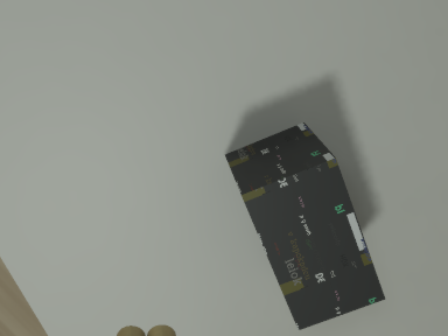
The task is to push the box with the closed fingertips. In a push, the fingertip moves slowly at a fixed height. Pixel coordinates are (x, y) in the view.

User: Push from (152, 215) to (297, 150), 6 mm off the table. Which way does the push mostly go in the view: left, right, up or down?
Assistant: right

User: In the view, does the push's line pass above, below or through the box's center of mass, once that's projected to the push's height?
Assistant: Above it

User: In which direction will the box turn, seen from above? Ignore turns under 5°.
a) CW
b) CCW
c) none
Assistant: a
